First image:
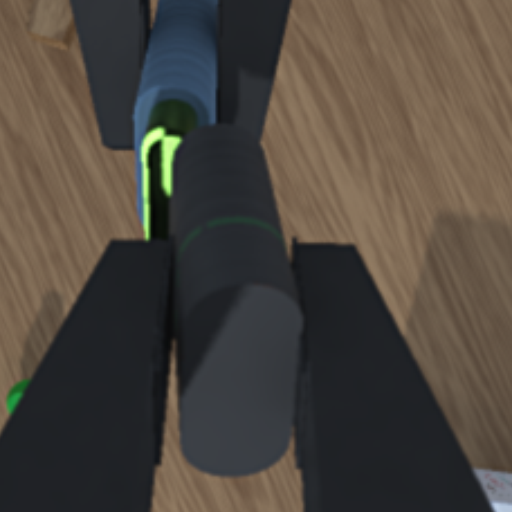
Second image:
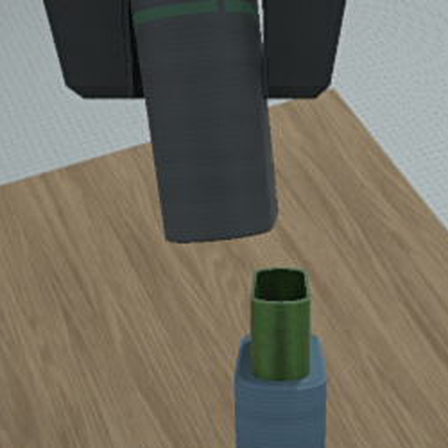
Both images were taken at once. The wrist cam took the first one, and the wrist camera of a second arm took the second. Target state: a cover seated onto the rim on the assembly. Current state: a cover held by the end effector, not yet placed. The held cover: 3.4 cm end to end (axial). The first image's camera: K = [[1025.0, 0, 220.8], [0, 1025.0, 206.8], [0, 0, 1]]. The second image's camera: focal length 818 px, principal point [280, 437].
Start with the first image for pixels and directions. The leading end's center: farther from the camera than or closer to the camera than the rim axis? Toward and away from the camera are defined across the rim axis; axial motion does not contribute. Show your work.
The first image: leading end at [215, 212], rim at [170, 198]
The second image: leading end at [226, 227], rim at [280, 283]
Let g be the gap along the axis, d the offset away from the first image's camera, and s the offset to the right in the first image
s ≈ 6.5 mm
In the first image it looks 1.1 mm out along the axis: 0.51 g + 0.86 d - 0.04 s = 1.1
In the second image it looks 6.9 mm out along the axis: 0.98 g + 0.21 d + 0.02 s = 6.9
Solving: g = 7.5 mm, d = -2.9 mm
Final answer: Closer
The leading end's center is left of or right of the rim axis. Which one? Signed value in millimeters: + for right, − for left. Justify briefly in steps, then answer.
Leading end at [215, 212], rim at [170, 198]
Gap along the axis ≈ 7.5 mm
Pushed straight on, it lands at [217, 185]
Its miss has a component of 45.6 px right
Scale that way ≈ 7.05 px/mm
Offset = 45.6 / 7.05 = 6.5 mm
Final answer: 6.5
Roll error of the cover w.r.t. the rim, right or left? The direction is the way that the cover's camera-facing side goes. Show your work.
Across its leading end, its midline runs from [169, 213] to [261, 212]
Matched to the rim, that would run from [169, 214] to [261, 211]
So it's rolled about 2° right
Final answer: Right
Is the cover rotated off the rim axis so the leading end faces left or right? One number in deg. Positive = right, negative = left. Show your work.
Leading end at [215, 212]
30 mm back along its center line: [236, 361]
If it were straight, that would be at [209, 354]
The difference has a component of 27.6 px right
At about 9.08 px/mm, that's 27.6 / 9.08 = 3.0 mm
Its tail end leans asin(3.0 / 30) = 6° that way, so its leading end points left
Final answer: -6
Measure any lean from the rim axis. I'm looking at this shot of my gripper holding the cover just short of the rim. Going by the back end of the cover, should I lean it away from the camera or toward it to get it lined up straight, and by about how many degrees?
Toward the camera, 2°
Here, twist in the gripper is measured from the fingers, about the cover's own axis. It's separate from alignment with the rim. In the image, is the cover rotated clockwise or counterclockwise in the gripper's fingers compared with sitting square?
clockwise
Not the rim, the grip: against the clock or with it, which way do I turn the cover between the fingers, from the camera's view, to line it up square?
against
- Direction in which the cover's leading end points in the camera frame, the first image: [-0.08, -0.54, 0.84]
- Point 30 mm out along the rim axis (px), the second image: [280, 24]
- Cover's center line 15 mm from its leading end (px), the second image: [210, 95]
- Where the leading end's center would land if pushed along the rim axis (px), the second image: [227, 287]
